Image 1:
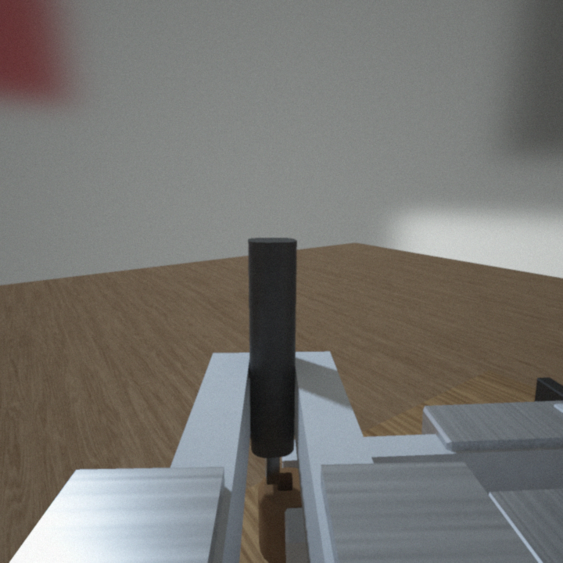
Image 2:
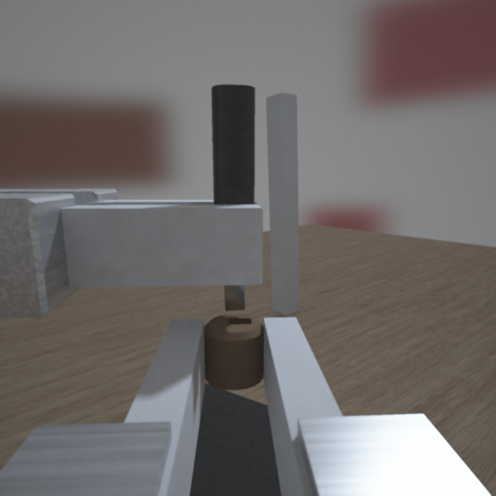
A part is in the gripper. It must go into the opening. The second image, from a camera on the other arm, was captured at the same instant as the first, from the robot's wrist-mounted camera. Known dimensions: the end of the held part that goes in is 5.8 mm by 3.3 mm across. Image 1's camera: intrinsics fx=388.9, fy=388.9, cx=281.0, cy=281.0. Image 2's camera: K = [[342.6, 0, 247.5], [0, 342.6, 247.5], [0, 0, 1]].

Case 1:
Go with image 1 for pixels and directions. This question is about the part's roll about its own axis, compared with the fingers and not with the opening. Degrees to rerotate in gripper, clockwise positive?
+5°

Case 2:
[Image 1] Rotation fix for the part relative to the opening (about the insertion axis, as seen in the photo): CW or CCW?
CW

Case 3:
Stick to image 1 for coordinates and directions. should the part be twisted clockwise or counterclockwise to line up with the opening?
clockwise

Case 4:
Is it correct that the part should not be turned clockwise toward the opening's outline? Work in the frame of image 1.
No

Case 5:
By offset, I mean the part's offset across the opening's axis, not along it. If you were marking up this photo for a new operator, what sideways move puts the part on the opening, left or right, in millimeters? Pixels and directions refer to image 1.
Right, 3.3 mm

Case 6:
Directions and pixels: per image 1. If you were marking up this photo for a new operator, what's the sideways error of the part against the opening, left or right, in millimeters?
Left, 3.3 mm

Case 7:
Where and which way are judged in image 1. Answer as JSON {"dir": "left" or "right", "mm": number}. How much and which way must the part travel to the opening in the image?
{"dir": "right", "mm": 3.3}

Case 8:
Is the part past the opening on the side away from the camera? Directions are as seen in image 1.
No

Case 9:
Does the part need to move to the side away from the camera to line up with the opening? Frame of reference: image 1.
Yes

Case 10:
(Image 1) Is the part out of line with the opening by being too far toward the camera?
Yes
